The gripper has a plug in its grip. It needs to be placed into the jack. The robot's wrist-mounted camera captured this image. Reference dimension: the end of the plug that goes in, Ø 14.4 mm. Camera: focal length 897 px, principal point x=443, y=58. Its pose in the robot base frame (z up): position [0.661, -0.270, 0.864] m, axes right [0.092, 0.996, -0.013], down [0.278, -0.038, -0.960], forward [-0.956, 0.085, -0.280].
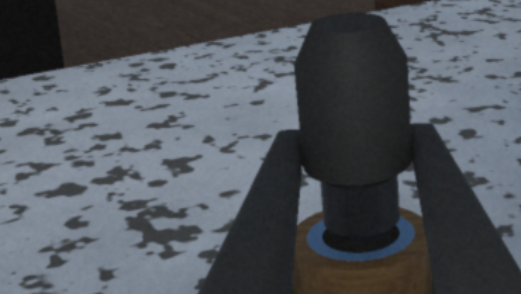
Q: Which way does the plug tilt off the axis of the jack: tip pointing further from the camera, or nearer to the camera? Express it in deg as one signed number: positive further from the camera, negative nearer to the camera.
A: +1.8
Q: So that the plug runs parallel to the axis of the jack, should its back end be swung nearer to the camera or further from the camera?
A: Further
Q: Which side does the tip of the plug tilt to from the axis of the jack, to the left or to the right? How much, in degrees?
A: Right, 1.4 degrees
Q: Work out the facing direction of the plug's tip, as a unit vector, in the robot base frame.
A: [-0.03, 0.02, -1.00]
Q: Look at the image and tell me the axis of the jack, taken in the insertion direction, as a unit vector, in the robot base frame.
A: [0.00, 0.00, -1.00]
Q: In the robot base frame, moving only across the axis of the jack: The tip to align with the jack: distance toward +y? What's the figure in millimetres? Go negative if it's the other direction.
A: -0.4
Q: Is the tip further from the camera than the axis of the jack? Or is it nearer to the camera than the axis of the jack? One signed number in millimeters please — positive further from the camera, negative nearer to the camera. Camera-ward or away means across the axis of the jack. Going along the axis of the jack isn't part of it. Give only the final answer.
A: -3.6
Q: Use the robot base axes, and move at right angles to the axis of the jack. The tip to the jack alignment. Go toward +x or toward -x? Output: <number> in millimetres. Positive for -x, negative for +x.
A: +3.6
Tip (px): x=362, y=228
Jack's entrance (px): x=361, y=234
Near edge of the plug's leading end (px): x=363, y=241
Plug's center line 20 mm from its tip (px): x=355, y=130
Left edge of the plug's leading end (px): x=335, y=230
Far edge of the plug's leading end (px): x=362, y=215
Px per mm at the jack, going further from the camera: 2.4
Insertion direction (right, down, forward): [0.01, 0.96, 0.28]
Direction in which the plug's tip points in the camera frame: [0.03, 0.95, 0.31]
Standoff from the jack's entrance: 3.1 mm
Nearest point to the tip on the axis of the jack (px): x=360, y=219
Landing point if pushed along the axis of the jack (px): x=363, y=243
